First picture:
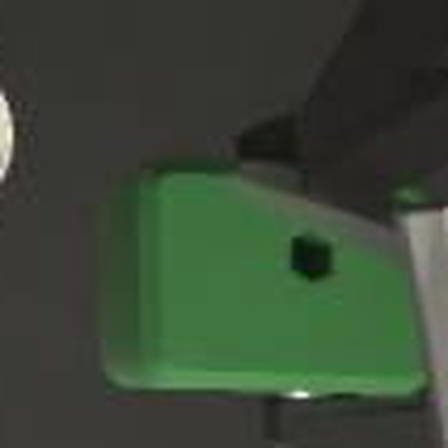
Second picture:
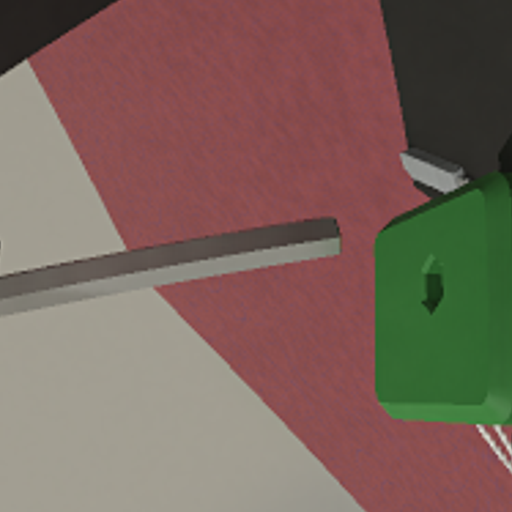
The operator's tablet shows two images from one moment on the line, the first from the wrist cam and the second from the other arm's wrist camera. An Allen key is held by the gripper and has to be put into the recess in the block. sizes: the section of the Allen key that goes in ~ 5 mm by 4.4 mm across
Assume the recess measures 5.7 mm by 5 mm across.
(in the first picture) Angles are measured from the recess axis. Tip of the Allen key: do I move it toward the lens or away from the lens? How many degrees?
Toward the lens, 10°
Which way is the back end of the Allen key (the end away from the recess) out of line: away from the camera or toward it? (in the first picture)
Toward it
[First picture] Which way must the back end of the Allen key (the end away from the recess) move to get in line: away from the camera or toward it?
Away from the camera
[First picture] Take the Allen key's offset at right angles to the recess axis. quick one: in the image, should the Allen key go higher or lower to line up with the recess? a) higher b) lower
b
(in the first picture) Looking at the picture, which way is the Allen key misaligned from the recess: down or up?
Up
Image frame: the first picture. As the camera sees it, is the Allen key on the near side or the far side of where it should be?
the near side
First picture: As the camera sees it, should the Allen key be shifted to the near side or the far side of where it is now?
the far side
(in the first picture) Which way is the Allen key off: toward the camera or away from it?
Toward the camera, 6.9 mm.
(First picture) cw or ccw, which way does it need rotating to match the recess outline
cw
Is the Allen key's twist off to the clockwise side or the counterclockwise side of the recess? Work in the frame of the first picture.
counterclockwise
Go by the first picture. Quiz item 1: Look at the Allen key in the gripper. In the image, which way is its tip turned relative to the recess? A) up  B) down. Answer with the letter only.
A
